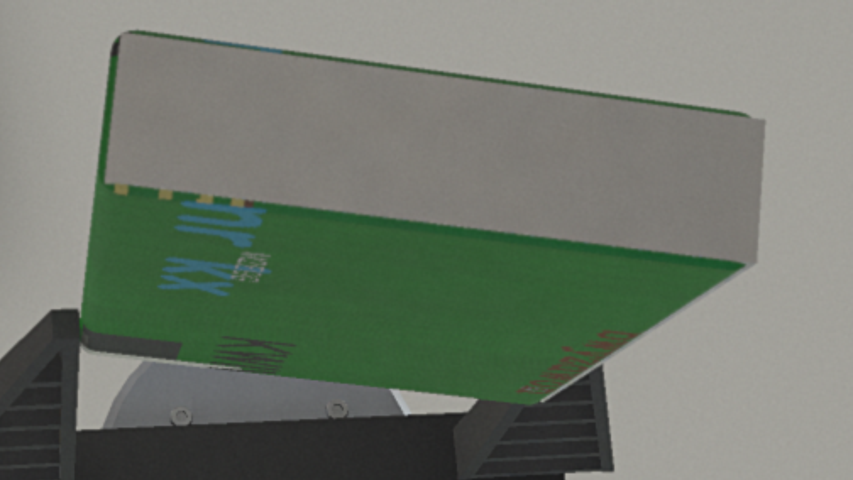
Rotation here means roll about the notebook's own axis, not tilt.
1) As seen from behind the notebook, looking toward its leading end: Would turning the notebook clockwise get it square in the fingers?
Yes
